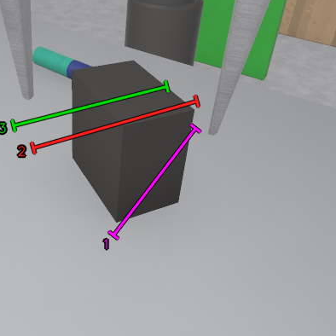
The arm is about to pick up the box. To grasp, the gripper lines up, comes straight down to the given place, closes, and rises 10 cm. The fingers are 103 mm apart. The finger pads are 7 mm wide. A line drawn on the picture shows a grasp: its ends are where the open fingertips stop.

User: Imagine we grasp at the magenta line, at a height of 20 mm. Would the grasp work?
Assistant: No
